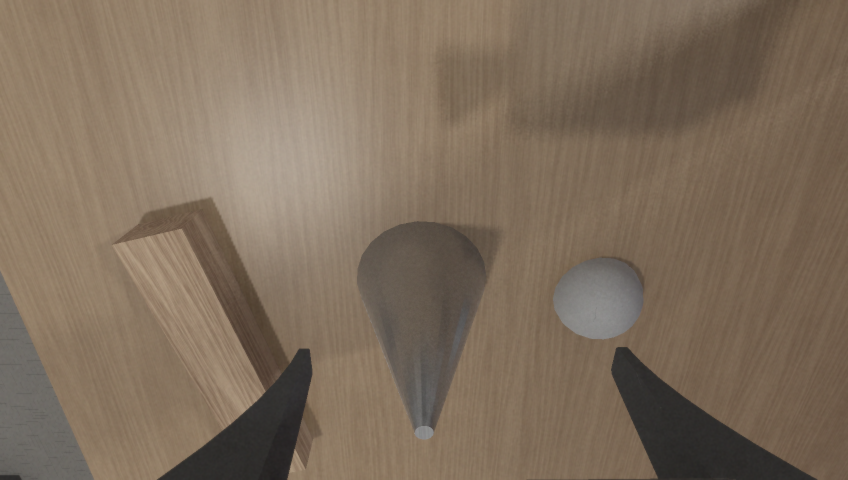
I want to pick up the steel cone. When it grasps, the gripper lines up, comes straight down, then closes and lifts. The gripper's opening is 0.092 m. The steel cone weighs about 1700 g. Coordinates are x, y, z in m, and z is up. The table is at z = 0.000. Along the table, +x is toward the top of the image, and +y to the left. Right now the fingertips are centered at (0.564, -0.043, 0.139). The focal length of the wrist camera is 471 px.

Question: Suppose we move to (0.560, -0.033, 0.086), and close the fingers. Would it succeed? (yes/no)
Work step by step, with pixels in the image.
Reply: Open fingertips: (312, 280) and (537, 279)
Their height above the table: 0.086 m
Way in: clear.
Between the pads: nothing. They close 0.033 m to the side of it.
Answer: no
